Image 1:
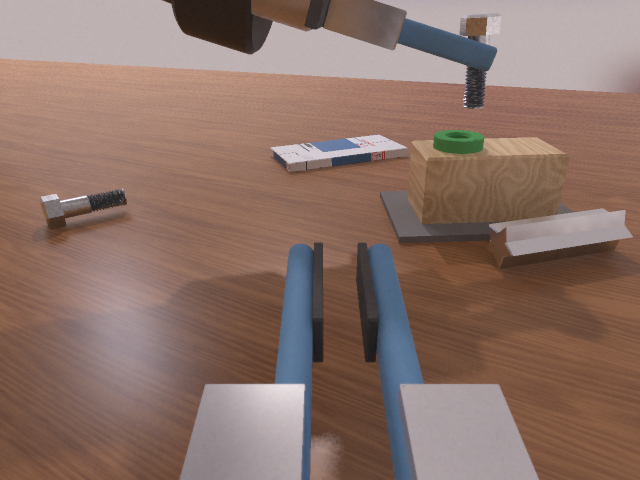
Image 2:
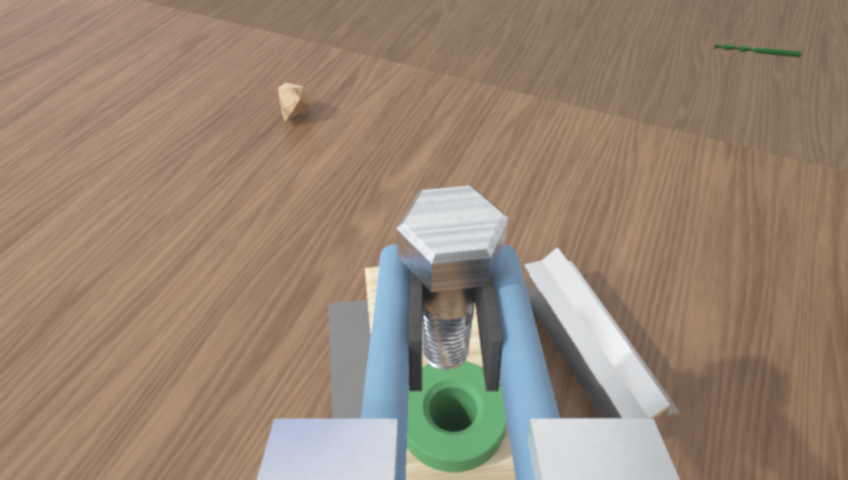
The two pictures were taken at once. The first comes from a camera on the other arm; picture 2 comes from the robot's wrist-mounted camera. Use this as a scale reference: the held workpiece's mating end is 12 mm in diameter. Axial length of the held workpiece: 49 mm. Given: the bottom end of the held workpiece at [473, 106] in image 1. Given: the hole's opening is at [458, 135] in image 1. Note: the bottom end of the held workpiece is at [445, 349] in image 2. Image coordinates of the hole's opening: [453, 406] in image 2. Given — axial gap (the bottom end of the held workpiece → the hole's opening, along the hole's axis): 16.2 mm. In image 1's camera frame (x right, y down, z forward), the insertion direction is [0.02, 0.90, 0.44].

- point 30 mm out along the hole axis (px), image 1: [464, 83]
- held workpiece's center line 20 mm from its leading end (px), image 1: [476, 71]
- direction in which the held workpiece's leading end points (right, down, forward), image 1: [0.06, 0.90, 0.43]
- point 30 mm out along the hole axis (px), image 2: [457, 343]
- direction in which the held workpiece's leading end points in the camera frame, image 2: [0.00, 0.65, 0.76]
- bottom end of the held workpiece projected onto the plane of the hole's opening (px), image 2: [443, 382]
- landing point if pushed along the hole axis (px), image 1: [470, 134]
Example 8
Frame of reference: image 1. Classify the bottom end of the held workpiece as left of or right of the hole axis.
right
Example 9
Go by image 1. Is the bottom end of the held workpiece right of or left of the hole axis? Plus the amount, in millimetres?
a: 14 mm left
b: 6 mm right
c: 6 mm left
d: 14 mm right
b
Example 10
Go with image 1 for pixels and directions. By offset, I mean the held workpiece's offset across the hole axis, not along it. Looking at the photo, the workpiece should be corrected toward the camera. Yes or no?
Yes
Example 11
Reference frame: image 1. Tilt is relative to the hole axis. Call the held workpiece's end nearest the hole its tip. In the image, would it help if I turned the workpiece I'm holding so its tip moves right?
No
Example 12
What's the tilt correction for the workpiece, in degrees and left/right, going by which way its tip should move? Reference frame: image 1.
2° left
